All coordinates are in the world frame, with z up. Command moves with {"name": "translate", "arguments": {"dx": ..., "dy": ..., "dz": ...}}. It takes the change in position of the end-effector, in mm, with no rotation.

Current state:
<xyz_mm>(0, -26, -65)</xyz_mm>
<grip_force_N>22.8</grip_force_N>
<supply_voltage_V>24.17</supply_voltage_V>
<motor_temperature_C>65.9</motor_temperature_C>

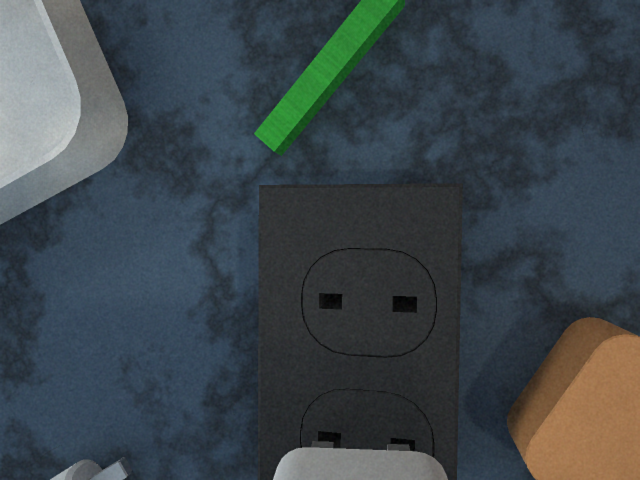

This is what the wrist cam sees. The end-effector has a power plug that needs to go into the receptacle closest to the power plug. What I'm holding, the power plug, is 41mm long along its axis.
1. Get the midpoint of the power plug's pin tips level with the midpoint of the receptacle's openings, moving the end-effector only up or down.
{"name": "translate", "arguments": {"dx": 0, "dy": 0, "dz": -3}}
